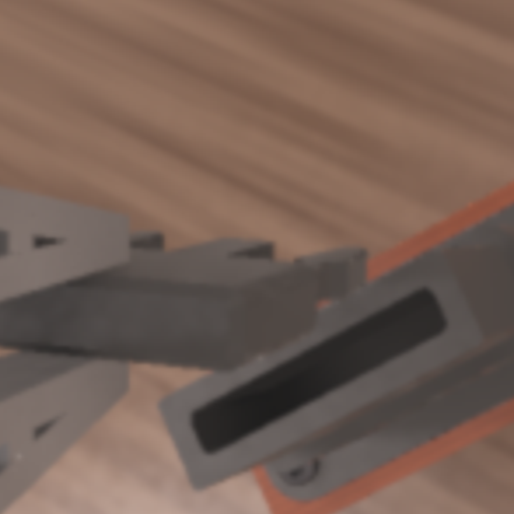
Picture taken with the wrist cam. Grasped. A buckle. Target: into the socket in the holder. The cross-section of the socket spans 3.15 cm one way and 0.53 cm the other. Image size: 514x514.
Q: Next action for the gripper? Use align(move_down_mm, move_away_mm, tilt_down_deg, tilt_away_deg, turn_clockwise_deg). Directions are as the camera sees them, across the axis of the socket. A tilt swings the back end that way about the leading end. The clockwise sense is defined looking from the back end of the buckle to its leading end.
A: align(13.4, -5.2, -5, -1, -31)

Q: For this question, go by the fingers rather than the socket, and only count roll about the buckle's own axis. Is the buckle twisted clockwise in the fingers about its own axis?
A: yes
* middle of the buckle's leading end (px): (250, 257)
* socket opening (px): (315, 372)
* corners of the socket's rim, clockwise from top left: (186, 414), (429, 283), (451, 328), (205, 458)
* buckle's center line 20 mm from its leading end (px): (154, 284)
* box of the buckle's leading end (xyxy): [138, 229, 368, 285]
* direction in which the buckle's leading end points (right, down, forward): [0.25, 0.00, 0.97]
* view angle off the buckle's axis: 27 deg
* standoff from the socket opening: 0.4 mm
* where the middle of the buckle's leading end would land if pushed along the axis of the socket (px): (252, 256)
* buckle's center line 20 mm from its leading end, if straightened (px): (155, 265)
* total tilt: 5 deg
